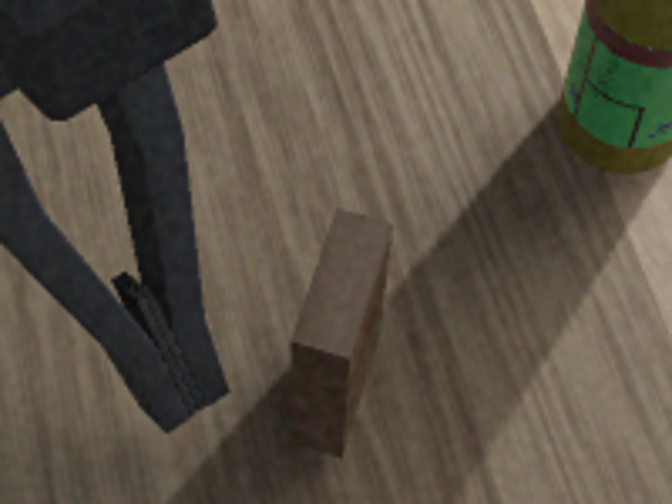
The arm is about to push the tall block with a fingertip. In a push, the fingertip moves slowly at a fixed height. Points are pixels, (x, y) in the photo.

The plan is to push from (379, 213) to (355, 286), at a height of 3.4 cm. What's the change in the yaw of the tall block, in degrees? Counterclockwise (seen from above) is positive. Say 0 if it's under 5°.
0
